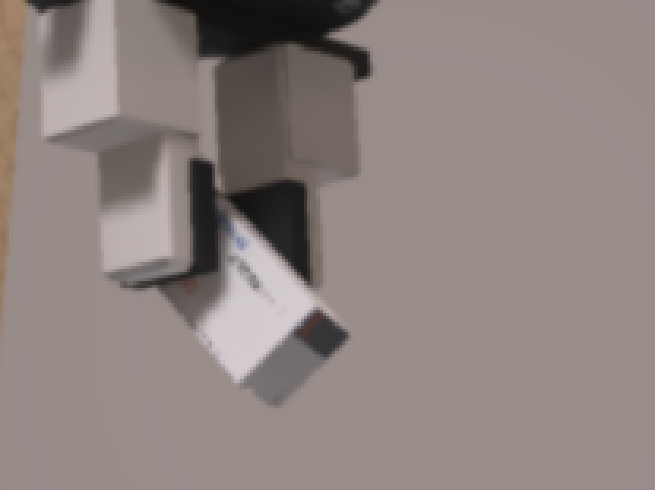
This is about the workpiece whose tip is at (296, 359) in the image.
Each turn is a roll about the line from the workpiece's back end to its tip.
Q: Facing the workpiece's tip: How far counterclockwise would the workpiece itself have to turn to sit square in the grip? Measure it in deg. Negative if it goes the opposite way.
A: 20
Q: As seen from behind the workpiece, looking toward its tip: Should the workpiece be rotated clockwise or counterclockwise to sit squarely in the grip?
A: clockwise
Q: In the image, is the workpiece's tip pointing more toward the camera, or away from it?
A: toward
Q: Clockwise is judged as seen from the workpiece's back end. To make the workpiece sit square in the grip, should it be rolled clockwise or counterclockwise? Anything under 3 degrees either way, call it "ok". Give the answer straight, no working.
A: clockwise
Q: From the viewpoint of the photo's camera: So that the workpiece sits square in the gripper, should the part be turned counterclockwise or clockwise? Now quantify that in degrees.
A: 20 degrees counterclockwise
